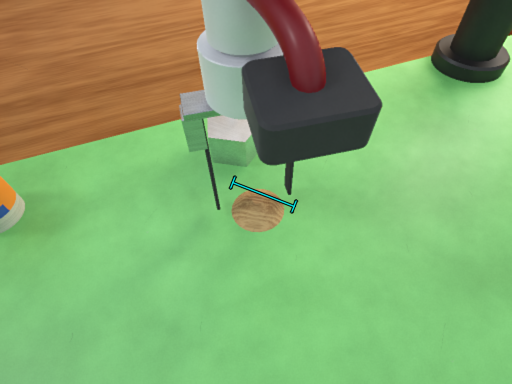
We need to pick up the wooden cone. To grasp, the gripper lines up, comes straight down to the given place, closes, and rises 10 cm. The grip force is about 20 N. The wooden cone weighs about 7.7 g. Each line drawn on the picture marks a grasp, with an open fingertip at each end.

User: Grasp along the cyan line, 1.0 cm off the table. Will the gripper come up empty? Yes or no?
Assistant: Yes
